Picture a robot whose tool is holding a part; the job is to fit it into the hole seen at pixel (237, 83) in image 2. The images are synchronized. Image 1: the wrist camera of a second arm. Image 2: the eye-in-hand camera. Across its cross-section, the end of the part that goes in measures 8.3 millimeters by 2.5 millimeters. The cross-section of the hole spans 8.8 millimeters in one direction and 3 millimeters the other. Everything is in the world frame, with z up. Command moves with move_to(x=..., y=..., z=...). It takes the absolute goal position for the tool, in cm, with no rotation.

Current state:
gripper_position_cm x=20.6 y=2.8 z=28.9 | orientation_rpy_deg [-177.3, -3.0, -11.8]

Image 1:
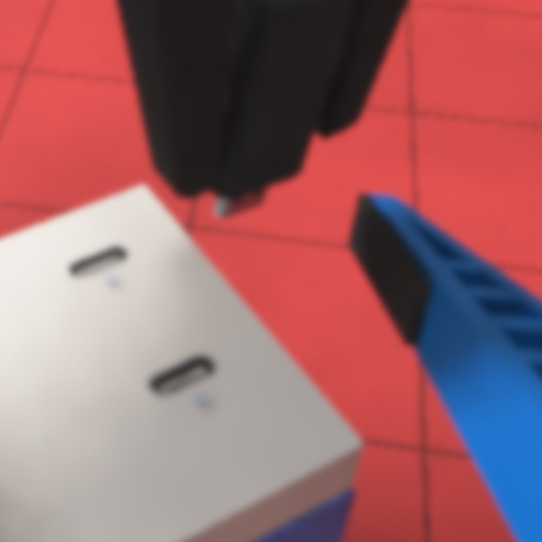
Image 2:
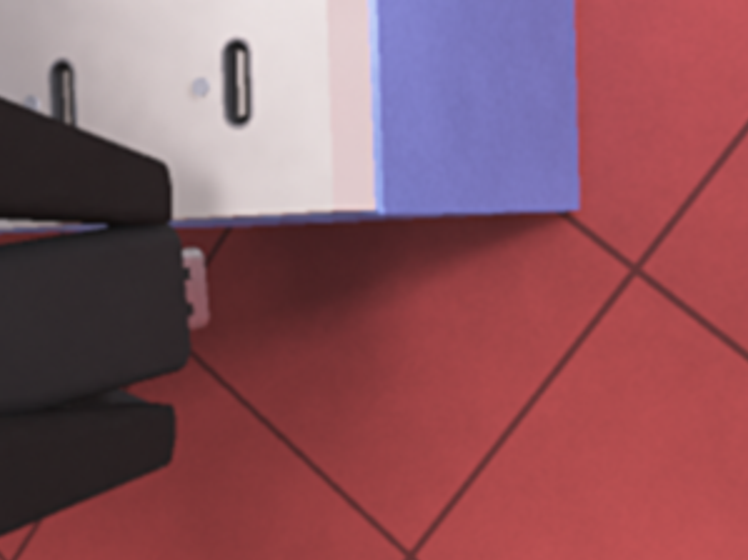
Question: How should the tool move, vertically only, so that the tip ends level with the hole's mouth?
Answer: move_to(x=20.6, y=2.8, z=28.5)
